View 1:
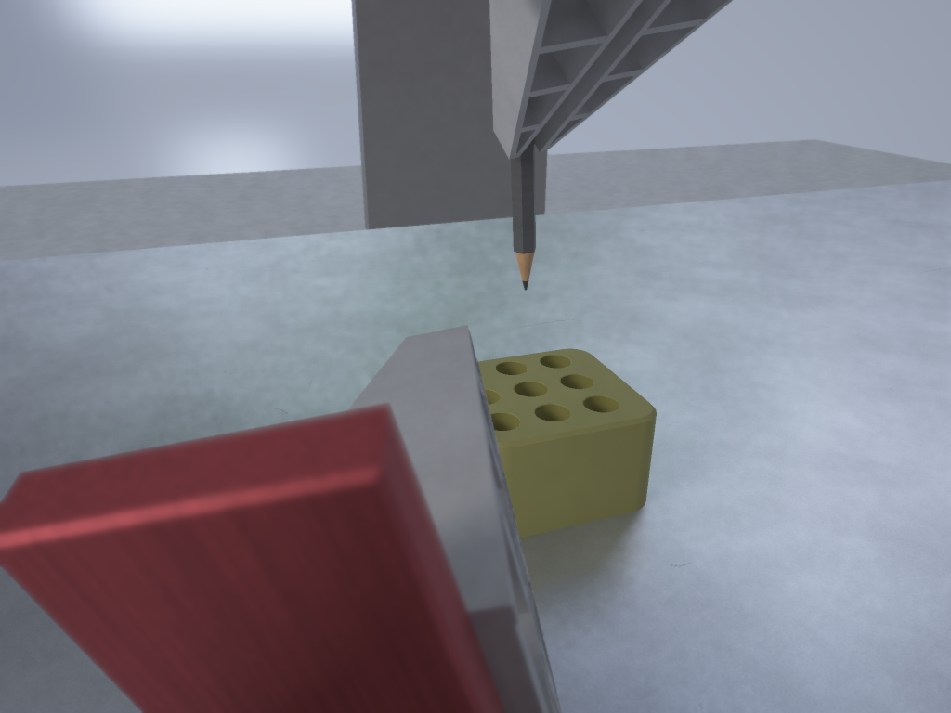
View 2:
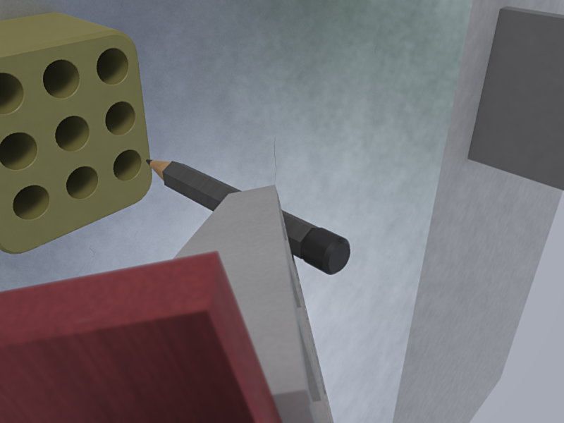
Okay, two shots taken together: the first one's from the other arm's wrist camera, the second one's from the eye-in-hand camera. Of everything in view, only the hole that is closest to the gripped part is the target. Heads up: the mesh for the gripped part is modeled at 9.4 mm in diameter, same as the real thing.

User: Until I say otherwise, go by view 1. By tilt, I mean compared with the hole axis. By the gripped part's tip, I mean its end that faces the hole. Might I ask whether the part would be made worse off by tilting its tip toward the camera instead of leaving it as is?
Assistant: No
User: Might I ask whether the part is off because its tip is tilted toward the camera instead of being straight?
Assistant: No
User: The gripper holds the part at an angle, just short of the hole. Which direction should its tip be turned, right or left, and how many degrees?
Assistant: Left, 3 degrees
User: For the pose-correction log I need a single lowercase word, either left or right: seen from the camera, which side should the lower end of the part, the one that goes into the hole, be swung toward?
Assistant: left
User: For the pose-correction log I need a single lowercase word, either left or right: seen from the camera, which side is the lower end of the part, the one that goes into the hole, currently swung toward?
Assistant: right
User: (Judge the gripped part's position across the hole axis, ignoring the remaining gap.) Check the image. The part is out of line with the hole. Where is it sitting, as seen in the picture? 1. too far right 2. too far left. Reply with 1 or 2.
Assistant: 2
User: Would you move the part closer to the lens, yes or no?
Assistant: Yes
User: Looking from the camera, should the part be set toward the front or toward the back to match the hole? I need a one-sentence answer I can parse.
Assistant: It should be set toward the front.
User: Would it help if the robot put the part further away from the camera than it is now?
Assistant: No
